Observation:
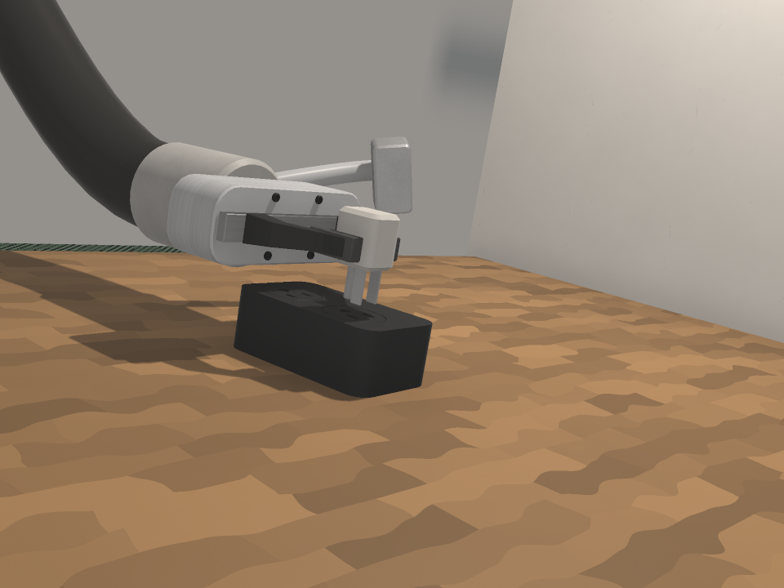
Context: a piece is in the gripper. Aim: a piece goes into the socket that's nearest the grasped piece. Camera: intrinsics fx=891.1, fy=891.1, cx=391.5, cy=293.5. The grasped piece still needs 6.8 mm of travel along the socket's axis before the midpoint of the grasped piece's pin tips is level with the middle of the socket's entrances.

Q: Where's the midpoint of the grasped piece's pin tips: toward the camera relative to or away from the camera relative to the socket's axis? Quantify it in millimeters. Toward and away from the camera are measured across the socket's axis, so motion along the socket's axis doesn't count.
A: Can't tell exactly from this view: somewhere between 4.0 mm toward and 6.0 mm away. A closer look or another angle would help.

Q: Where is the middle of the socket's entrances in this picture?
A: (353, 313)

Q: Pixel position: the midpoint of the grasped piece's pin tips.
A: (356, 301)

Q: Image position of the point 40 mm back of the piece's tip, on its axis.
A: (368, 226)

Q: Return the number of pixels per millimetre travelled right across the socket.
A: 1.9

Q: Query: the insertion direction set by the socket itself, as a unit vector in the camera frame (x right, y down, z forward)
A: [-0.16, 0.97, 0.18]

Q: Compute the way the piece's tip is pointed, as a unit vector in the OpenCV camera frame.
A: [-0.16, 0.97, 0.18]

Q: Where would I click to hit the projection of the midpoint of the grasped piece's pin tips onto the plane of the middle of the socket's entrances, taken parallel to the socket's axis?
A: (353, 313)

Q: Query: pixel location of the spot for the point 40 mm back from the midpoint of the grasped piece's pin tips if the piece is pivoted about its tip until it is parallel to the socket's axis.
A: (368, 226)
